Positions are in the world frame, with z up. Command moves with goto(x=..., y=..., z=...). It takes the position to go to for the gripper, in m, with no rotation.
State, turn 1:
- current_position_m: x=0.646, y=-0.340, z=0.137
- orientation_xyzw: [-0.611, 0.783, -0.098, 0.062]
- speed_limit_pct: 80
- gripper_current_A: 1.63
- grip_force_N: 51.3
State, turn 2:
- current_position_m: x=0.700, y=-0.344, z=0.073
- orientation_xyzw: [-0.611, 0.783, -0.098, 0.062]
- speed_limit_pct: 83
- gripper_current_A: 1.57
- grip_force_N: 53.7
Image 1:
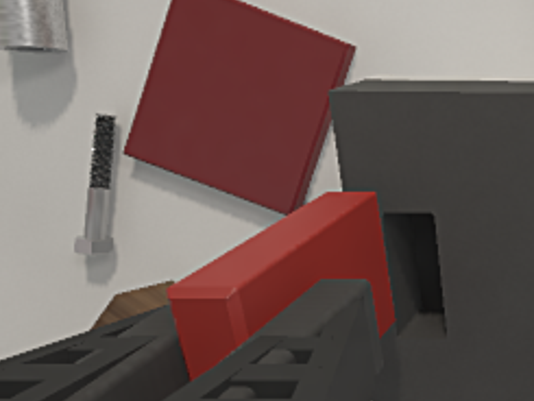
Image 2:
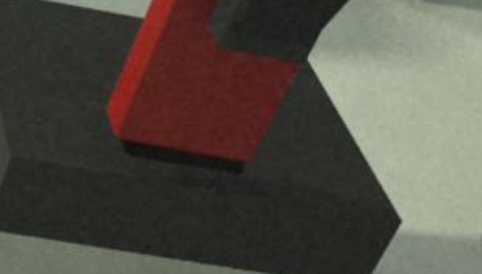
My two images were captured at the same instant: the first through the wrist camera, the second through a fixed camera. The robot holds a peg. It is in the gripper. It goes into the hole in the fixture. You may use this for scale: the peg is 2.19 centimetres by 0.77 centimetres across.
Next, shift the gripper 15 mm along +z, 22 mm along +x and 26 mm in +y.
goto(x=0.722, y=-0.318, z=0.088)

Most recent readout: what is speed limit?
83%
